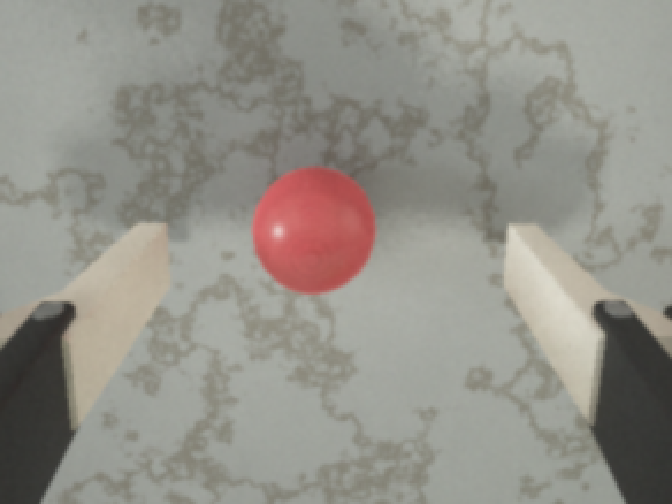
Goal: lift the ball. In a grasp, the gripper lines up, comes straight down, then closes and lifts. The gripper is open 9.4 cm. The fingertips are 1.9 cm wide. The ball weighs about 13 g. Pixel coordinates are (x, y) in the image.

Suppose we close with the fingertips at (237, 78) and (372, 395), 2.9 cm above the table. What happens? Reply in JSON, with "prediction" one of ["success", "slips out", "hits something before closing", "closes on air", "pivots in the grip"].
{"prediction": "slips out"}
